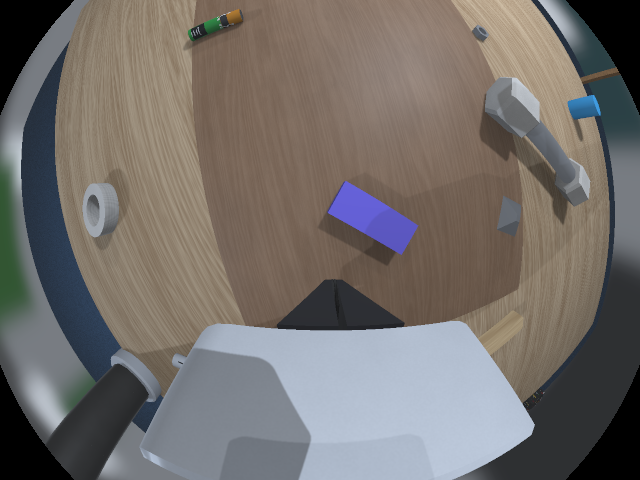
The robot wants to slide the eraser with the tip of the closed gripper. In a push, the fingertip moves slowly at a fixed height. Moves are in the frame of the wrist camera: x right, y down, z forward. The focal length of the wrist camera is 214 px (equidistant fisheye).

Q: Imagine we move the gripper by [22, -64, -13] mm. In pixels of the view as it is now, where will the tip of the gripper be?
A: [369, 191]

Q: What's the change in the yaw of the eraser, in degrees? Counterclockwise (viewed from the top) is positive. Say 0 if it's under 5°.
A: -51

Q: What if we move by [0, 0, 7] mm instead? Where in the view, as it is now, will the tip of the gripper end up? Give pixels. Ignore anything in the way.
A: [332, 285]
